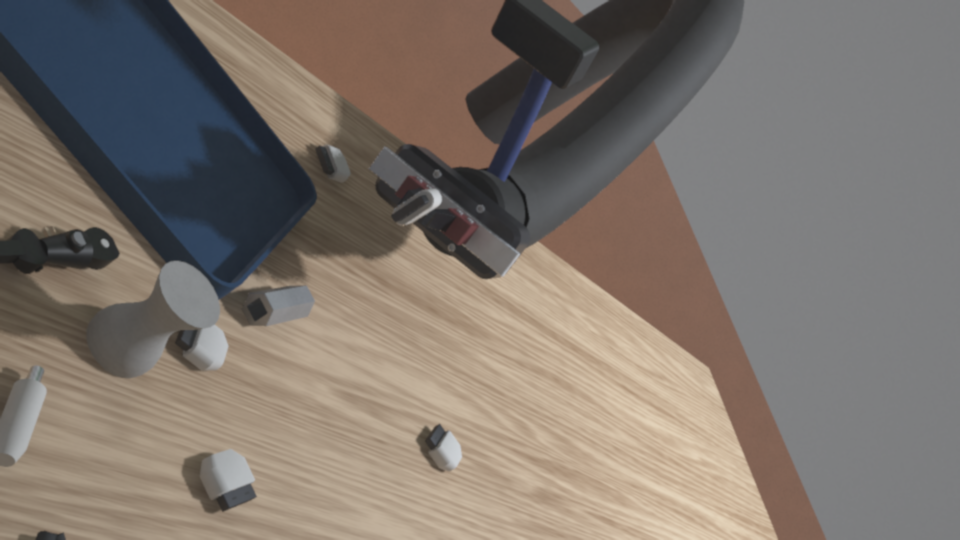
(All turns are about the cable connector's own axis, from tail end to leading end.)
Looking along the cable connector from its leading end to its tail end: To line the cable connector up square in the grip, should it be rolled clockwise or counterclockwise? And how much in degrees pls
Counterclockwise, 22 degrees
